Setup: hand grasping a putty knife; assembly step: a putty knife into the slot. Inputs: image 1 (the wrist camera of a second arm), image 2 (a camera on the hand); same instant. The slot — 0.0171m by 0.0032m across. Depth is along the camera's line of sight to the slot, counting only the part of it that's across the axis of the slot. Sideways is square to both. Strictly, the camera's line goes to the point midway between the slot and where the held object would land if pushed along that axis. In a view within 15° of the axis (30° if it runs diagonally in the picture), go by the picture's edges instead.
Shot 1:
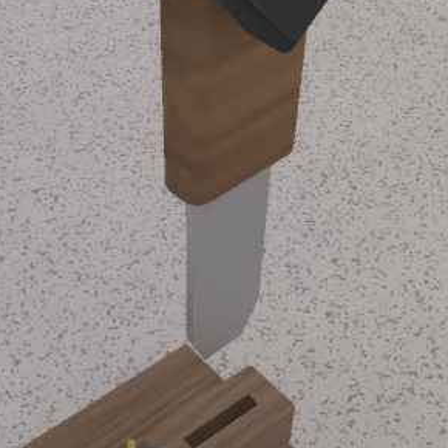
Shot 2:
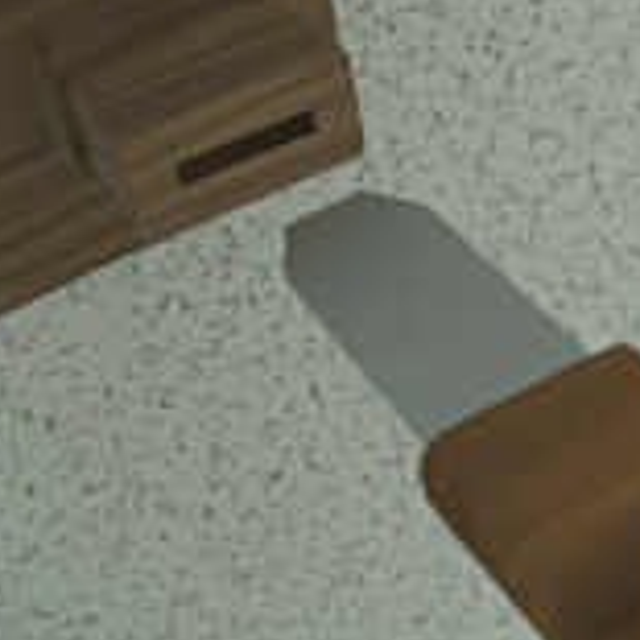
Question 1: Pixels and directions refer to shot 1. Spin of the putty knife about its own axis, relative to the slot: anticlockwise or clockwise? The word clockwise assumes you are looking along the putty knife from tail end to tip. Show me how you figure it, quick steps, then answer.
Across its tip, its midline runs from (203, 358) to (239, 333)
Matched to the slot, that would run from (203, 358) to (240, 334)
So it's rolled about 2° anticlockwise
Final answer: anticlockwise
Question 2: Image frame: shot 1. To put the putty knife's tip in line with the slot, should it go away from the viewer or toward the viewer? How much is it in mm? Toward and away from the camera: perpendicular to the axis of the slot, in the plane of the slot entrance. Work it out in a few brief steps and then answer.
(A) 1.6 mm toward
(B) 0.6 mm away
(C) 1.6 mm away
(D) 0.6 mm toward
Shot 1: tip at (221, 346), slot at (221, 421)
Shot 2: tip at (325, 210), slot at (247, 147)
Let g be the gap along the axis, d the offset away from shot 1's camera, and s the offset to the right in shot 1
s ≈ -0.5 mm
In shot 1 it looks 13.5 mm out along the axis: 0.56 g + 0.83 d = 13.5
In shot 2 it looks 10.2 mm out along the axis: 0.51 g - 0.32 d + 0.8 s = 10.2
Solving: g = 21.8 mm, d = 1.6 mm
Final answer: A
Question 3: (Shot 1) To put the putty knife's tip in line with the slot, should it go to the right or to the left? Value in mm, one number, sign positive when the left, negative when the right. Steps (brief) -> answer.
Tip at (221, 346), slot at (221, 421)
Gap along the axis ≈ 21.9 mm
Pushed straight in, it lands at (218, 414)
Its miss has a component of 2.7 px to the left
Scale that way ≈ 5.03 px/mm
Offset = 2.7 / 5.03 = 0.5 mm
Final answer: -0.5
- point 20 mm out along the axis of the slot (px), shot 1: (224, 359)
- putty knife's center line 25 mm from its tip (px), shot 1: (226, 247)
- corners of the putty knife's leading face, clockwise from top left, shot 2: (285, 225), (362, 189), (364, 196), (287, 232)
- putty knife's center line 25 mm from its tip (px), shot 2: (437, 326)
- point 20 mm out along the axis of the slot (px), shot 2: (314, 218)
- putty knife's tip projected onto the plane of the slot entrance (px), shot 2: (250, 133)
